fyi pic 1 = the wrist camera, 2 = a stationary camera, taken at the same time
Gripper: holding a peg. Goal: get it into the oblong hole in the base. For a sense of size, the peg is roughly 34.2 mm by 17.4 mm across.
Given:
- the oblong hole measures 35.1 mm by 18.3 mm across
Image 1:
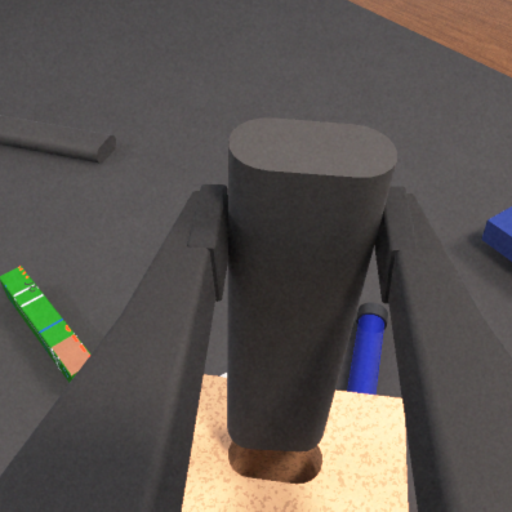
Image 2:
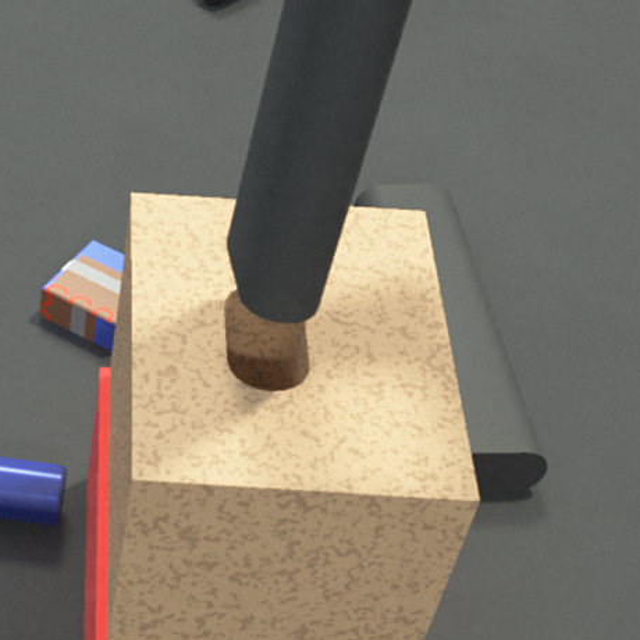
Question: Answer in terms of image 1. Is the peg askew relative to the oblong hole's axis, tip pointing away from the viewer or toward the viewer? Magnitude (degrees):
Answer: 4° away

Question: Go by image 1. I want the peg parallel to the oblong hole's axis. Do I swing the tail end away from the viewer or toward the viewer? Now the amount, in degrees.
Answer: 4° away

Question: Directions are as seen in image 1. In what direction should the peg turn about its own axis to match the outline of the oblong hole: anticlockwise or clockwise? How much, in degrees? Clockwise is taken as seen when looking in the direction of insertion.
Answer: 6° clockwise

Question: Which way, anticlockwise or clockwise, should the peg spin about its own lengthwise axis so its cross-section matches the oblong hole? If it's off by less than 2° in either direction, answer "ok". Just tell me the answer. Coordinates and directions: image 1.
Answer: clockwise

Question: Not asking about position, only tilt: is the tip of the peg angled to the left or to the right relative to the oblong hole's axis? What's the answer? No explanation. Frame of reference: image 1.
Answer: left

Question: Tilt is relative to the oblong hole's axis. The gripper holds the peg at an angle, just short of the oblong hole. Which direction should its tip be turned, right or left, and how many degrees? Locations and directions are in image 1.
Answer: Right, 3 degrees

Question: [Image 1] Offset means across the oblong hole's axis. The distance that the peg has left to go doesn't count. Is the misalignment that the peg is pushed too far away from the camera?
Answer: Yes

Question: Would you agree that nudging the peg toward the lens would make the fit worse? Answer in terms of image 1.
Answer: No
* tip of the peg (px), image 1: (275, 425)
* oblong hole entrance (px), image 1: (275, 455)
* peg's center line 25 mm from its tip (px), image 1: (280, 390)
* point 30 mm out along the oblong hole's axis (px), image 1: (275, 412)
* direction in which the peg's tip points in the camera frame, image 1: [-0.08, 0.72, 0.69]
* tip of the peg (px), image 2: (271, 273)
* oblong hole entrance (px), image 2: (266, 335)
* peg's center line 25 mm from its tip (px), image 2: (298, 174)
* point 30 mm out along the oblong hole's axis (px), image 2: (289, 230)
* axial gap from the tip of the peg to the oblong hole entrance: 18.2 mm
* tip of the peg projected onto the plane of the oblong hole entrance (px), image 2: (258, 335)
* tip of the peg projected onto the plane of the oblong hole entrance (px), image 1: (275, 451)

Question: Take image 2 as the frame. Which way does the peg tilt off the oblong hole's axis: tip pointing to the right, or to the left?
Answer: left

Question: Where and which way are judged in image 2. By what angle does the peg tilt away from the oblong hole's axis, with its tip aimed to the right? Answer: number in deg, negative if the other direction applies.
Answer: -2
